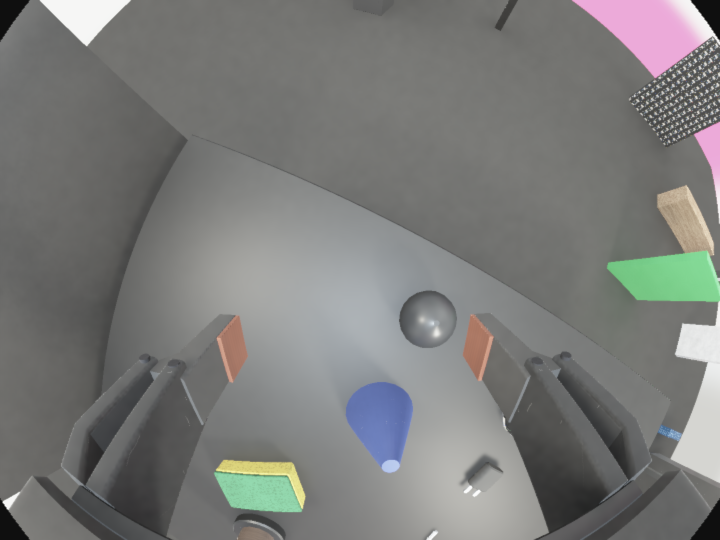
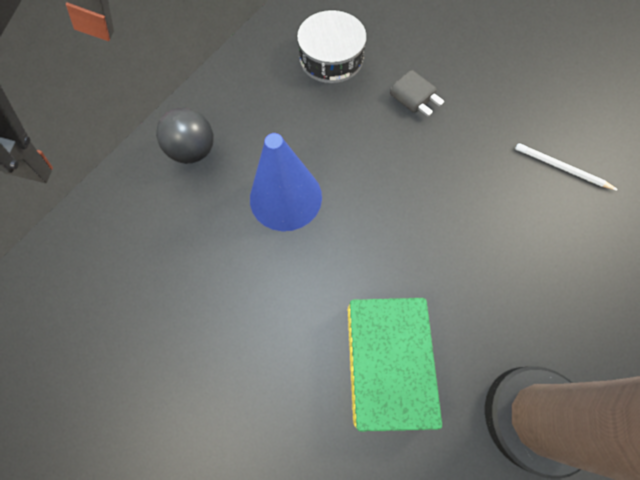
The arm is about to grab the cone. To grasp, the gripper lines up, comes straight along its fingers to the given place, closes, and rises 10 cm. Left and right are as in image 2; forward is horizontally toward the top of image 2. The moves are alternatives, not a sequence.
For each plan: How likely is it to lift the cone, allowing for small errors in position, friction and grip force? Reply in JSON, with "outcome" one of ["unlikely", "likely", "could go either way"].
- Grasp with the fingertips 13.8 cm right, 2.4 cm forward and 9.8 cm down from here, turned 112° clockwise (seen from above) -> {"outcome": "likely"}
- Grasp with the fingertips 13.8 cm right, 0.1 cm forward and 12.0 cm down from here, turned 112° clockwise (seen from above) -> {"outcome": "likely"}
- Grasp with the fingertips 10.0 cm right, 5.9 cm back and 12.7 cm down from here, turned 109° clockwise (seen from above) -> {"outcome": "unlikely"}
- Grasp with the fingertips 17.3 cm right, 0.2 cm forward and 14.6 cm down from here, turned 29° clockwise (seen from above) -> {"outcome": "unlikely"}
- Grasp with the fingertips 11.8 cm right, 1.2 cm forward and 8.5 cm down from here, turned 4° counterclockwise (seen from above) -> {"outcome": "could go either way"}
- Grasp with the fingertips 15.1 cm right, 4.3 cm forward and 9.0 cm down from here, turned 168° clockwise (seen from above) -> {"outcome": "unlikely"}
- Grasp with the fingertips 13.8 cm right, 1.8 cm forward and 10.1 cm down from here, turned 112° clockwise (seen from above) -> {"outcome": "likely"}
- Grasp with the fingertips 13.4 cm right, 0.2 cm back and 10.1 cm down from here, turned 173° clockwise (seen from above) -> {"outcome": "likely"}
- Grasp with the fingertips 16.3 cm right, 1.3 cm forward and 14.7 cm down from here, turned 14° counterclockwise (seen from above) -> {"outcome": "unlikely"}
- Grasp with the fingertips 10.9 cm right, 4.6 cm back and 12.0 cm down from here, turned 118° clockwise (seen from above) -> {"outcome": "unlikely"}
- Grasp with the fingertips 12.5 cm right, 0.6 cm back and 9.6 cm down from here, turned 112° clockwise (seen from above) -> {"outcome": "unlikely"}
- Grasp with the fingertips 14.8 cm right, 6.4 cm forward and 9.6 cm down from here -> {"outcome": "unlikely"}
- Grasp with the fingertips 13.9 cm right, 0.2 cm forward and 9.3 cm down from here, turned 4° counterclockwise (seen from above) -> {"outcome": "likely"}
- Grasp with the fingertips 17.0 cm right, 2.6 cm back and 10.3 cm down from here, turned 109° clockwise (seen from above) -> {"outcome": "unlikely"}
